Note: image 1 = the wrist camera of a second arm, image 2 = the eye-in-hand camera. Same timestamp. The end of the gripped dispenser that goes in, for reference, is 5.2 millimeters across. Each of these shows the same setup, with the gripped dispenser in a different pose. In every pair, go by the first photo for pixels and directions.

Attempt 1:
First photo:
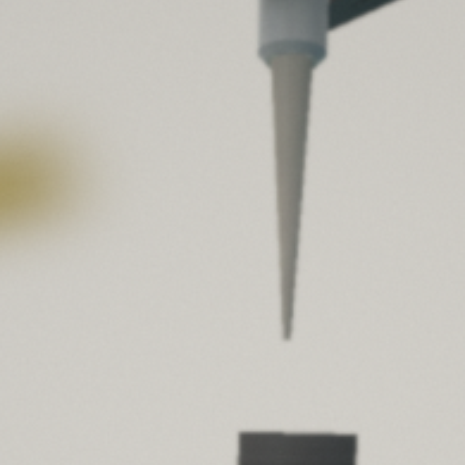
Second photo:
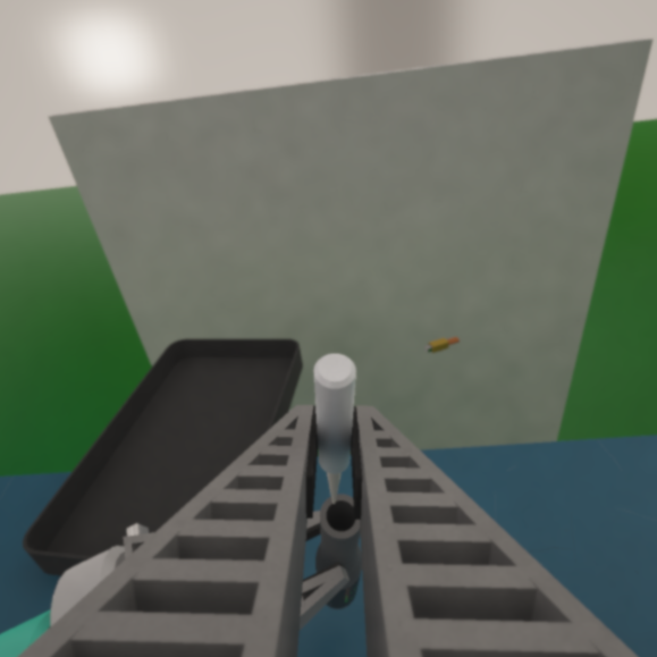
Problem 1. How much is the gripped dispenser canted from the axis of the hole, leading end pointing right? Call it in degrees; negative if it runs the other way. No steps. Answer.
0
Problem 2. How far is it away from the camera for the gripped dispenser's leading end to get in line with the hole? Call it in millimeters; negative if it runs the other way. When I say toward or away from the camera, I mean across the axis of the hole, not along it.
+2
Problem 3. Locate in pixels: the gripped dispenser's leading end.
(286, 339)
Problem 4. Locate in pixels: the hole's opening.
(297, 433)

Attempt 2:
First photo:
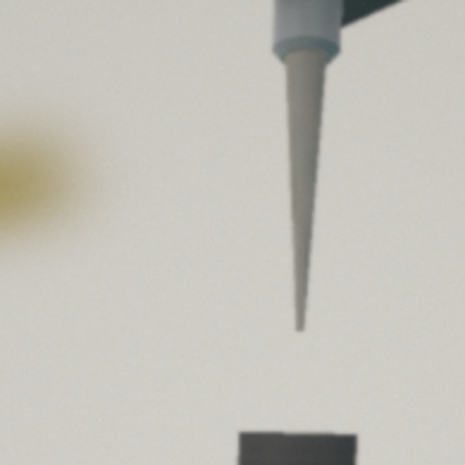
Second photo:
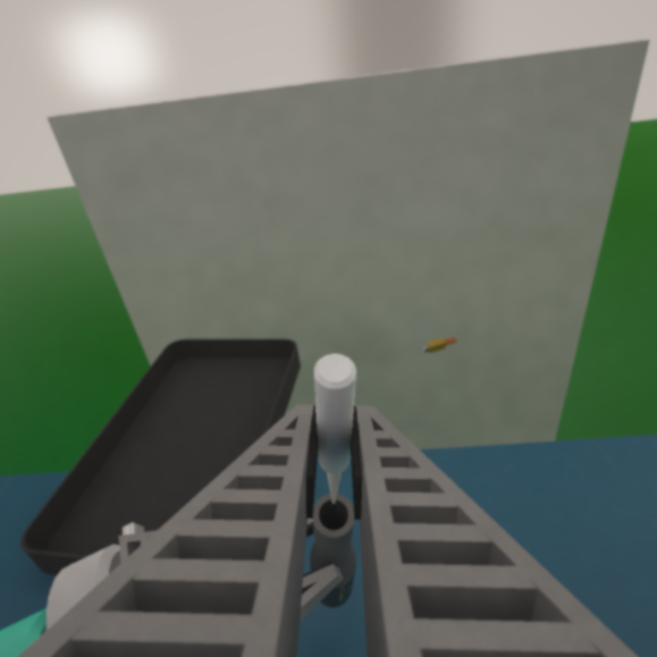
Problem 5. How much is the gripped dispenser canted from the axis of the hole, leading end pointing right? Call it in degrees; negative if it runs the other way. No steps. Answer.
0
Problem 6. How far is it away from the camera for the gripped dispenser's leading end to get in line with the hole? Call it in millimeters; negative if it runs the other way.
0
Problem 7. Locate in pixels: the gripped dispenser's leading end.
(300, 330)
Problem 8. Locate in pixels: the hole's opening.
(297, 433)
